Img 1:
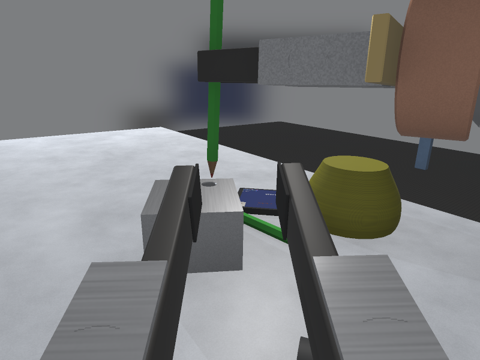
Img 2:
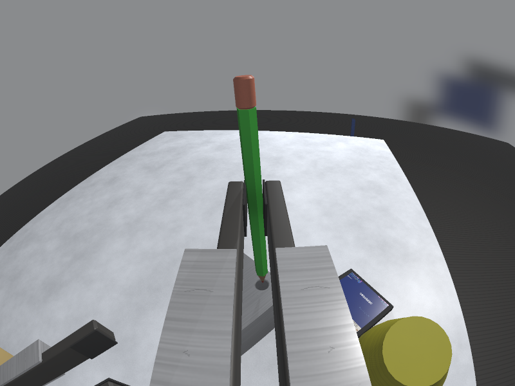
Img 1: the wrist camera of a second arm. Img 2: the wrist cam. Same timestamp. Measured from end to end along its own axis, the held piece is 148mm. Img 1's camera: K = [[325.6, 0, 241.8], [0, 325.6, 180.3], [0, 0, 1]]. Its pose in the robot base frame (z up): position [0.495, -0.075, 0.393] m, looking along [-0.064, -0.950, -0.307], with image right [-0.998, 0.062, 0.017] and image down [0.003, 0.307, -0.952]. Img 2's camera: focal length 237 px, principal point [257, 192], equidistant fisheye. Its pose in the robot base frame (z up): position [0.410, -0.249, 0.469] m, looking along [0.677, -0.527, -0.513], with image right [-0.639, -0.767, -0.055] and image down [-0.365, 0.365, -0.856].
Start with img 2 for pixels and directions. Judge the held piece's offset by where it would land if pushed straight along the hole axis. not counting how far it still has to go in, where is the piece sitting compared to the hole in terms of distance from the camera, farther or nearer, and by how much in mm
nearer, 2.2 mm

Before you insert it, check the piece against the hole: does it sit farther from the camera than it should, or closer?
Closer

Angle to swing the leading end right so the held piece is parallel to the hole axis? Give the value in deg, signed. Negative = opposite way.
-1

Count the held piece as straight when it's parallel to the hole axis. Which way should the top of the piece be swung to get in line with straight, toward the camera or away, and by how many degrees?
Away from the camera, 4°

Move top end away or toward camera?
away
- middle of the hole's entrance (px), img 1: [209, 184]
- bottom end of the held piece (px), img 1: [211, 177]
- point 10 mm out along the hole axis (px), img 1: [208, 172]
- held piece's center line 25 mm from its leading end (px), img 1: [212, 146]
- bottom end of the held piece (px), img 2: [262, 282]
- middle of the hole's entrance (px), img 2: [261, 284]
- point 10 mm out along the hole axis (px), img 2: [261, 276]
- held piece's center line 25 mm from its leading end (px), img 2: [260, 263]
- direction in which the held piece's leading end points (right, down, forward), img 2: [0.07, 0.82, 0.57]
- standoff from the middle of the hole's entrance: 5.8 mm
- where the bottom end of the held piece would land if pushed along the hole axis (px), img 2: [263, 286]
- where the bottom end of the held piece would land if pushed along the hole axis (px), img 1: [211, 184]
